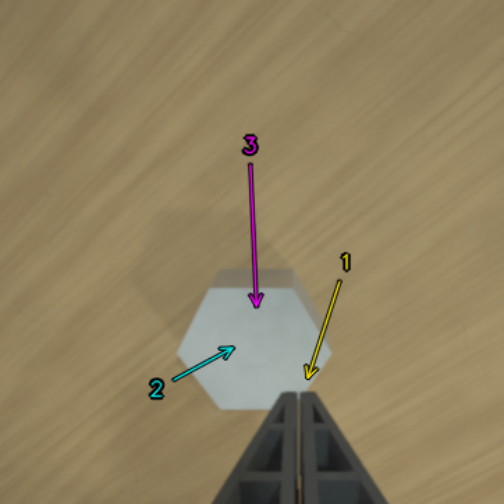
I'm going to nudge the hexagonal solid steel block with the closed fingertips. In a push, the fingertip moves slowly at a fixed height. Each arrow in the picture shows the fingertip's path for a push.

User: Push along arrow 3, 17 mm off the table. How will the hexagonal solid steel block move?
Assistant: It slides along with almost no turn.
